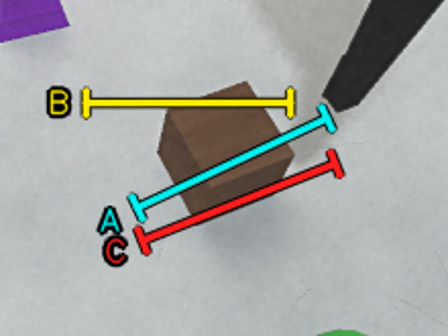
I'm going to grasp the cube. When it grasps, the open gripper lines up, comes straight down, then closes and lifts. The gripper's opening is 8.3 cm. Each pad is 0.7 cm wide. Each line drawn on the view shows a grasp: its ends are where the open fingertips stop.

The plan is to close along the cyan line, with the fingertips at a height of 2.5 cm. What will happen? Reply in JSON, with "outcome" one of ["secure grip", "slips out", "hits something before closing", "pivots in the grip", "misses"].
{"outcome": "secure grip"}
